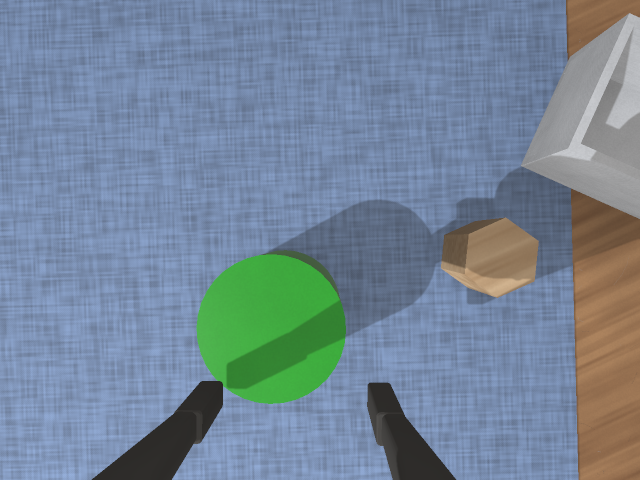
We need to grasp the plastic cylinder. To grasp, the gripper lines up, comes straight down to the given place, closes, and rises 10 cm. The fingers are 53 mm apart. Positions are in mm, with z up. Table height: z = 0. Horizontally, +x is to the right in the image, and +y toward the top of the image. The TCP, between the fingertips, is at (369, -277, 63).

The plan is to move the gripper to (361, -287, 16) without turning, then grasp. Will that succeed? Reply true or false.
false

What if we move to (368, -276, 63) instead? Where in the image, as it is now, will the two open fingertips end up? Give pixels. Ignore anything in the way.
(220, 392) and (364, 394)

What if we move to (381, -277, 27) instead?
(268, 363) and (384, 364)

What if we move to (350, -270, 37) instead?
(195, 355) and (317, 356)

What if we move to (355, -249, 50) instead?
(196, 314) and (329, 315)

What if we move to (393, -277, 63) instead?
(288, 394) and (433, 396)
